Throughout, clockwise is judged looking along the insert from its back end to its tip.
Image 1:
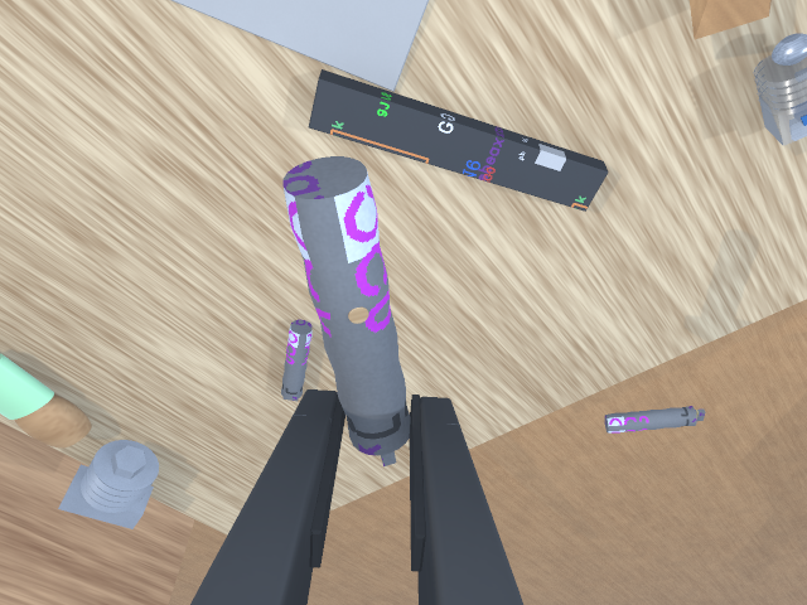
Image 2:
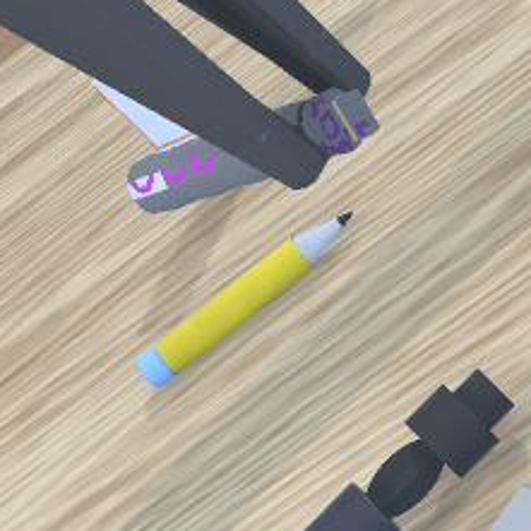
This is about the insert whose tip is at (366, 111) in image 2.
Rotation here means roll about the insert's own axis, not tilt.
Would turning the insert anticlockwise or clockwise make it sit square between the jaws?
Clockwise
